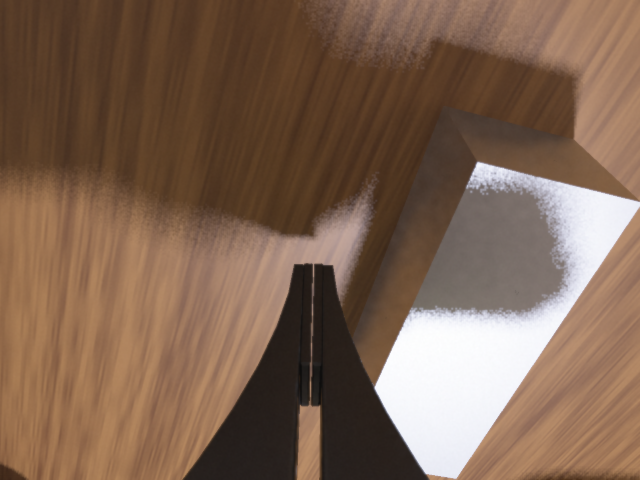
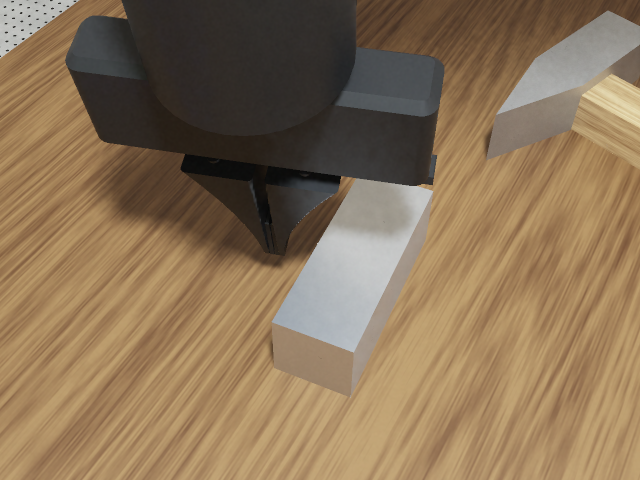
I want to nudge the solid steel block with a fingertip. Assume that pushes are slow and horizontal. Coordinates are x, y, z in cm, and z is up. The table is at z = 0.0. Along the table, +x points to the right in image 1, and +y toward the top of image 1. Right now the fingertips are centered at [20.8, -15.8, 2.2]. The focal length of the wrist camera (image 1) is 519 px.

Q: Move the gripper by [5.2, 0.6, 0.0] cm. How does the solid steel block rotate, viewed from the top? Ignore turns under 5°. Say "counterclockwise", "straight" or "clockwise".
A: clockwise
